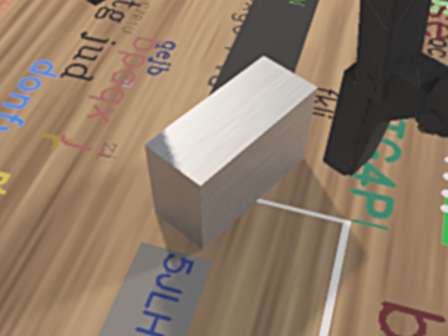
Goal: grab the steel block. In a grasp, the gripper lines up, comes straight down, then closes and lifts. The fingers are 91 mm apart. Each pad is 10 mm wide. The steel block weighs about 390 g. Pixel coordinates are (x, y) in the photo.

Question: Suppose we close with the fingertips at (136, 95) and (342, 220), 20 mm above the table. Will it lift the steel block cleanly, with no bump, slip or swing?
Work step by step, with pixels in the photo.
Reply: Way in: clear.
The fingers overlap it by 17 mm from their tips.
Width at the pads: 23 mm
Once gripped, the pads press on it head-on.
Weight: about 390 g
Center of mass: (233, 151), 2 mm horizontally from the middle of where it's gripped
The pads can hold that.
Answer: Yes
